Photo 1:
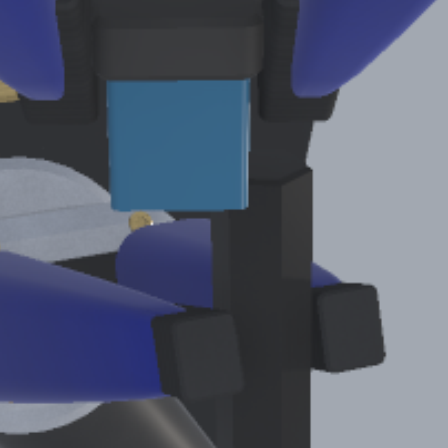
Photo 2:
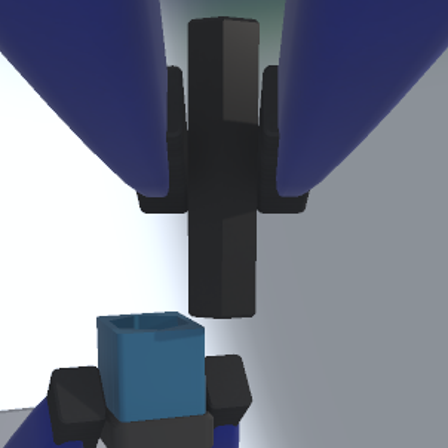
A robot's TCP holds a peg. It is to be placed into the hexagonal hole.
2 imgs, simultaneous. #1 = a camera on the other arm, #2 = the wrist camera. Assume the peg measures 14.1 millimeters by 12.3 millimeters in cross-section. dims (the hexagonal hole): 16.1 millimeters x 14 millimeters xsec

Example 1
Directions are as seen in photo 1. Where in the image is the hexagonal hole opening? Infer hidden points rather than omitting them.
(179, 179)
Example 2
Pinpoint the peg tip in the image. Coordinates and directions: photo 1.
(260, 164)
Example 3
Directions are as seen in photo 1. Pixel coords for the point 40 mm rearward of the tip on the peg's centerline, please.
(262, 421)
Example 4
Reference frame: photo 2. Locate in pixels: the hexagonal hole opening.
(149, 322)
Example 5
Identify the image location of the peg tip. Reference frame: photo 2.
(221, 314)
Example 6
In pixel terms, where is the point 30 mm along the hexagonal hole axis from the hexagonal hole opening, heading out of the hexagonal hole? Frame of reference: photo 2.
(145, 161)
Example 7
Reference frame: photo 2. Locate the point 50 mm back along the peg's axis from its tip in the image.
(223, 29)
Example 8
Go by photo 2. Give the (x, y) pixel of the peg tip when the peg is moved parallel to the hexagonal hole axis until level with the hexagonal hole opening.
(221, 328)
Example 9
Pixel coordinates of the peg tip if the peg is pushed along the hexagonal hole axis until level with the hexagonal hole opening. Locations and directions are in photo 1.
(261, 146)
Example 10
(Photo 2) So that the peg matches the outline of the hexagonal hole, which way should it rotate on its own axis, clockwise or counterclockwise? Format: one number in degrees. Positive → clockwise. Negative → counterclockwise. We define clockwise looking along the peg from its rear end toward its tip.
-19.6
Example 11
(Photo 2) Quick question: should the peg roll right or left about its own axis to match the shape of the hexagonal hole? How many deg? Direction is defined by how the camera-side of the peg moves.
Right, 19.6°
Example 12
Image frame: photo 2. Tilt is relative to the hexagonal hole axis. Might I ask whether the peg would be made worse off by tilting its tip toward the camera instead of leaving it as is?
Yes
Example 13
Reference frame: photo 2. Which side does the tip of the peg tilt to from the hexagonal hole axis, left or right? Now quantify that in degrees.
Left, 0.6°
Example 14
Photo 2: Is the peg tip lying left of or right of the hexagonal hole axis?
Right
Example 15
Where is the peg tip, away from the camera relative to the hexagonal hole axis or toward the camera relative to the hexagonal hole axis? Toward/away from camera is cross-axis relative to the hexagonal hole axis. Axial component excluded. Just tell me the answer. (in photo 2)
Toward
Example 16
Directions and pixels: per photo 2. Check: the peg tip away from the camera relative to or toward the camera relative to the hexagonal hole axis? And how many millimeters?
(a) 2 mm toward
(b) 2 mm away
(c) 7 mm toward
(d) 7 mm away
c
